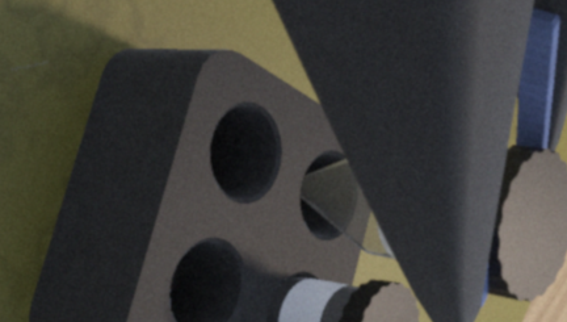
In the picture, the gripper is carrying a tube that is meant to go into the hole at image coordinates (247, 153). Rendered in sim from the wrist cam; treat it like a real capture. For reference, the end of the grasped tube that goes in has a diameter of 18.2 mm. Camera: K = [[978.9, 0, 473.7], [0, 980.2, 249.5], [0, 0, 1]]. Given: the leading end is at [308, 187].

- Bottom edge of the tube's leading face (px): [306, 200]
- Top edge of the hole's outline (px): [251, 106]
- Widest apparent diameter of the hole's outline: 94 px
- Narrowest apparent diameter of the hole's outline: 66 px
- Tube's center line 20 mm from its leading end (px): [401, 203]
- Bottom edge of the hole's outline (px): [243, 199]
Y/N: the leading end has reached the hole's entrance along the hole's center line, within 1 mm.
No
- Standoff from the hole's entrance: 33.6 mm
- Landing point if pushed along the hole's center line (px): [170, 173]
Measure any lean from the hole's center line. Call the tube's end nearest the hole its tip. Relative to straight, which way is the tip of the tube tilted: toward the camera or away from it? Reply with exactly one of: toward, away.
away
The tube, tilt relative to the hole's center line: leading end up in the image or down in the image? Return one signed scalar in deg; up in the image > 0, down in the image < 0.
2.6
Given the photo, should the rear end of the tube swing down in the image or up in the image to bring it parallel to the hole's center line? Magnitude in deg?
Up, 2.6°
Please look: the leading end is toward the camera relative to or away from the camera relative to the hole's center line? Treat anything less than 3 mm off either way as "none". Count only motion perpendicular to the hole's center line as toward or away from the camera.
Toward
